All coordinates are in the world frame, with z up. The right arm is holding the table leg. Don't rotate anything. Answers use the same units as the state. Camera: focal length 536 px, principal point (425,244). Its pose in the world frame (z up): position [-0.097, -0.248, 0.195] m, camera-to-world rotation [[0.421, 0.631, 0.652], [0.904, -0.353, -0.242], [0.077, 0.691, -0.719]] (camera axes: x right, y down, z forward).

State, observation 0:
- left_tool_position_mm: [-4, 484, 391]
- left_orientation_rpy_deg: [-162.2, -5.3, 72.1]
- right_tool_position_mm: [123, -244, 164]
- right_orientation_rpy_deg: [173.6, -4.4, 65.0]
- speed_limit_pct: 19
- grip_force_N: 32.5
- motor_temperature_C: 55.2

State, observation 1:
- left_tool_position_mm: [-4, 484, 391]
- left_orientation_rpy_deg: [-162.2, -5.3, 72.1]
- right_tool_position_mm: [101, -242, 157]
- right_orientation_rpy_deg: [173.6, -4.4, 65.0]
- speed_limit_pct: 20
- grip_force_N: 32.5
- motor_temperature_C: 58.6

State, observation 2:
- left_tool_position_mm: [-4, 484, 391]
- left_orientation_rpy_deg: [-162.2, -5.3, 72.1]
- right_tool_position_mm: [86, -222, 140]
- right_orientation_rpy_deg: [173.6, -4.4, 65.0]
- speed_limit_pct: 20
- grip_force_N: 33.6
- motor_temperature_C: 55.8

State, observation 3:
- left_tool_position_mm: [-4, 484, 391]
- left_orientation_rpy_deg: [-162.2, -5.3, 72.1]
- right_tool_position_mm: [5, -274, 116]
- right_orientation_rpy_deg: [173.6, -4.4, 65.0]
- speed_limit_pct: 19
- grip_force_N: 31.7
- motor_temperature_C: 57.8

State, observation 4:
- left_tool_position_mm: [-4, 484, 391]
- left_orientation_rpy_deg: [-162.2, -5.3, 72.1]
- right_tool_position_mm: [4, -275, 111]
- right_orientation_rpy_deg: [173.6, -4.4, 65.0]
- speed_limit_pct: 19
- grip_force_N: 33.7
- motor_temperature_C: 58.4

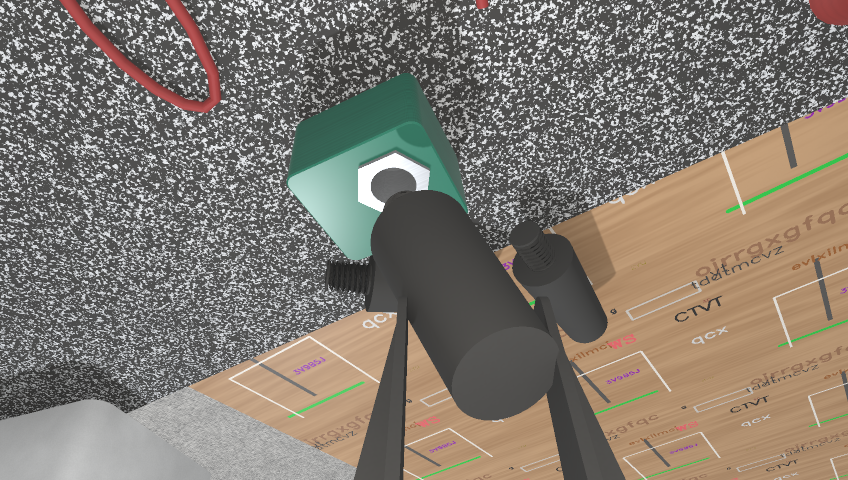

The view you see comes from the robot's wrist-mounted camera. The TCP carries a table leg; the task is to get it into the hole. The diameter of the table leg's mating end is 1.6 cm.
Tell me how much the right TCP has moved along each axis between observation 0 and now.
[-119, -31, -53]
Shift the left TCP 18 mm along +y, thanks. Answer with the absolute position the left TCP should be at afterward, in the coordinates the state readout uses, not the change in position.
[-4, 502, 391]
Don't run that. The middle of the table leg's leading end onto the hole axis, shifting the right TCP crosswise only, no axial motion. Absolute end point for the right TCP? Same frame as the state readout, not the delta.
[5, -279, 111]
